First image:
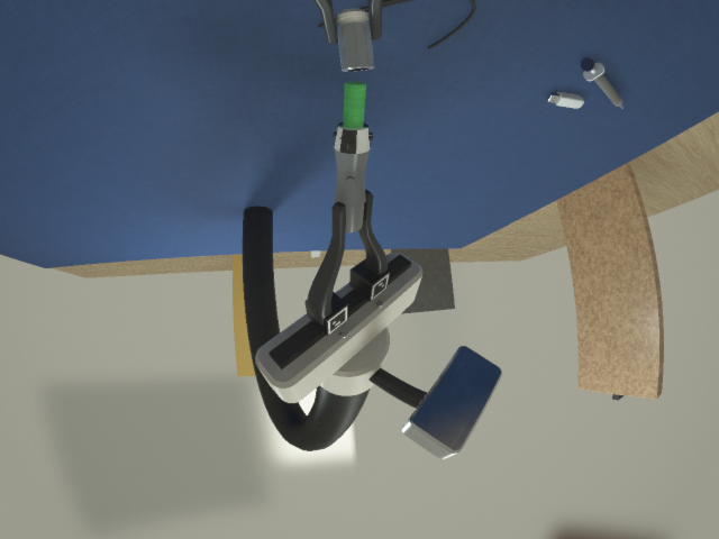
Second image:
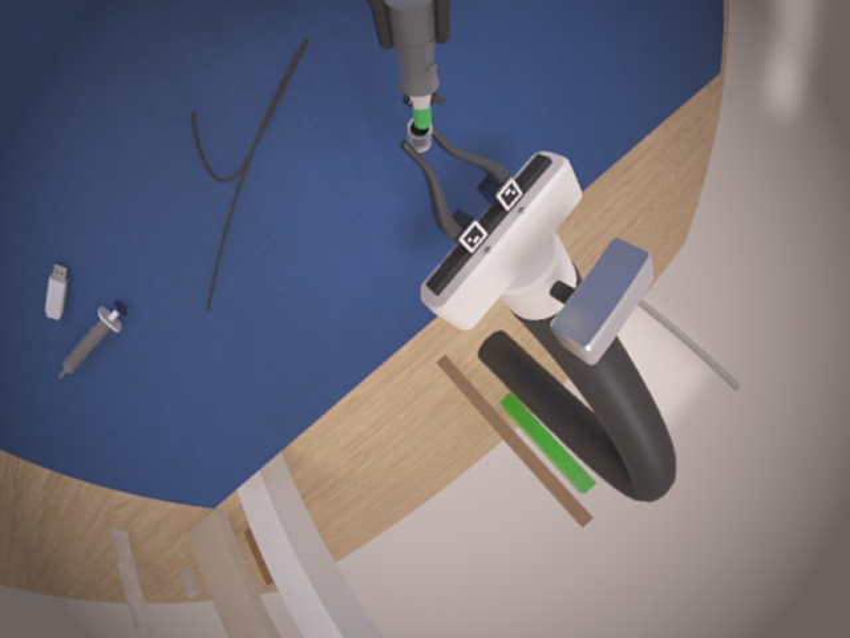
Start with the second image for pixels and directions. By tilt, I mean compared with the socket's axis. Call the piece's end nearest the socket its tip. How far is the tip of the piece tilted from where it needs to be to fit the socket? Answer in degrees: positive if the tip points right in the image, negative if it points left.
+4°
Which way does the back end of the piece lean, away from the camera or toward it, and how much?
Away from the camera, 15 degrees.
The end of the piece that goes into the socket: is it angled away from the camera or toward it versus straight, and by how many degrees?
Toward the camera, 15°
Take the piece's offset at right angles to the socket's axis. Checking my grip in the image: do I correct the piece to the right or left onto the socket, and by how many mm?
Left, 1 mm
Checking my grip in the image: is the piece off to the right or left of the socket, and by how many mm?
Right, 1 mm
